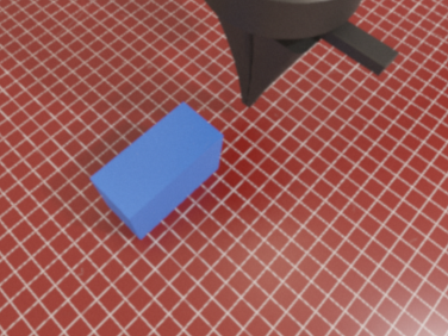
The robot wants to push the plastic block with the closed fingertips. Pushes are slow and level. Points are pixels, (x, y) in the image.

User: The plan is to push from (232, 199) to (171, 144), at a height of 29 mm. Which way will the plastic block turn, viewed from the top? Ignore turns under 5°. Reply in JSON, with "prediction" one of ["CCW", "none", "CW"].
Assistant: {"prediction": "CCW"}
